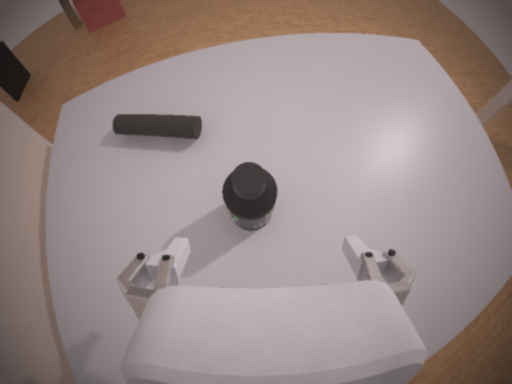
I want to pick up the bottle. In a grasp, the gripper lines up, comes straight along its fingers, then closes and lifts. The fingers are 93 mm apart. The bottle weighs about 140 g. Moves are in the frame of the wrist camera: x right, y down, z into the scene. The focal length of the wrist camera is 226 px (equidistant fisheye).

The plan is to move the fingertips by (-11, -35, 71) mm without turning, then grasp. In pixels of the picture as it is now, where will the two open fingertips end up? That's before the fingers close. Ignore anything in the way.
(199, 188) and (302, 187)

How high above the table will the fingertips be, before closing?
91 mm

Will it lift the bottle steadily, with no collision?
Yes
